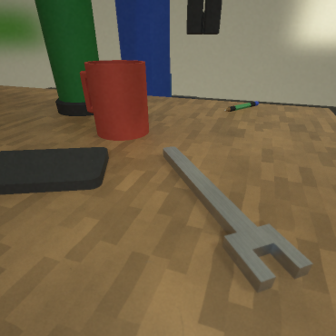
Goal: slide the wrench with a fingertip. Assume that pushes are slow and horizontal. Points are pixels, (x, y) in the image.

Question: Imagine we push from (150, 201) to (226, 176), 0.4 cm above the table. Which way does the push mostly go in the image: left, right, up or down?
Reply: right

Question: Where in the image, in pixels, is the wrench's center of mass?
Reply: (210, 196)

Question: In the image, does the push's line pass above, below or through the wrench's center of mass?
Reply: Above it

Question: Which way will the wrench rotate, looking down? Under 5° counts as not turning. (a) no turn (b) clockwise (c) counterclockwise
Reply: b
